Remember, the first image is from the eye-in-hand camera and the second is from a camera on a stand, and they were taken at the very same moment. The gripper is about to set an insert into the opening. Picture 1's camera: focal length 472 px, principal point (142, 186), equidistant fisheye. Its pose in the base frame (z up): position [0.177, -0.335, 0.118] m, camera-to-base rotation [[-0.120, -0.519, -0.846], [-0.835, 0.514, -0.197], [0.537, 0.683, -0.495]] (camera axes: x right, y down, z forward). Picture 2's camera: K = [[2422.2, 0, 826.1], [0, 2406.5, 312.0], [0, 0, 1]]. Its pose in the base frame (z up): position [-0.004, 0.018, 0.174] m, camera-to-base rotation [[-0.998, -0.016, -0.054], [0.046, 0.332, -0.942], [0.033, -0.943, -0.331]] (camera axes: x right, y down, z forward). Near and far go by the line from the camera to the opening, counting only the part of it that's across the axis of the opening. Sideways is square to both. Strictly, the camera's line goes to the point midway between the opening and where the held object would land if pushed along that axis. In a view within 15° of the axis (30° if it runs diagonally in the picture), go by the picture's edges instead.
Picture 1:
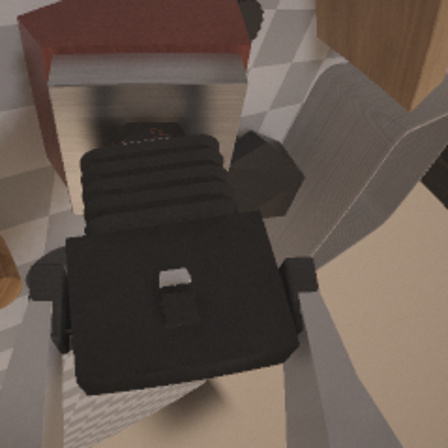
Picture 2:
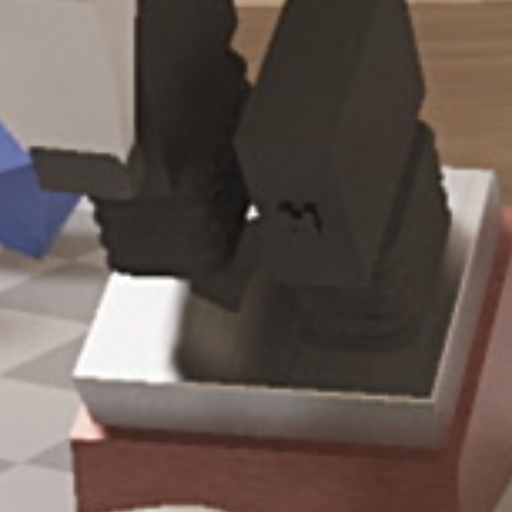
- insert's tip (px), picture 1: (144, 133)
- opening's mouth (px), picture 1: (151, 134)
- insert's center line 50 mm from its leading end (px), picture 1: (177, 310)
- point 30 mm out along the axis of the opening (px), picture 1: (155, 228)
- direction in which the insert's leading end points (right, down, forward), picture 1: [-0.14, -0.80, 0.58]
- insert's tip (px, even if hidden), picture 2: (202, 258)
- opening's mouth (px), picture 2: (228, 260)
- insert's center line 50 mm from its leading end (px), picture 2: (139, 16)
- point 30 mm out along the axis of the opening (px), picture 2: (187, 136)
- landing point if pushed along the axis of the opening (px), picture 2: (205, 268)
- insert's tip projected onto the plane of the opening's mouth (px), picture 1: (144, 126)
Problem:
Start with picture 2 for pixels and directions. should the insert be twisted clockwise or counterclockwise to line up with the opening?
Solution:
clockwise
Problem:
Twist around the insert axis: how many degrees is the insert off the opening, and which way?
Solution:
3°, counterclockwise
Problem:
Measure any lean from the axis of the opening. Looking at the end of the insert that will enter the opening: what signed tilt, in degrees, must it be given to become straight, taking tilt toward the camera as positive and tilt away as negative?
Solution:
-6°
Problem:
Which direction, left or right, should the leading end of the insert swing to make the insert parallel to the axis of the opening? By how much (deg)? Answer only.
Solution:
right, 3°
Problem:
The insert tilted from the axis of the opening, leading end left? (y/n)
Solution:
yes
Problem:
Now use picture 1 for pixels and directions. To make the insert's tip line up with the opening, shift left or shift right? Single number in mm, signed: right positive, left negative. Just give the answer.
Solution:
2
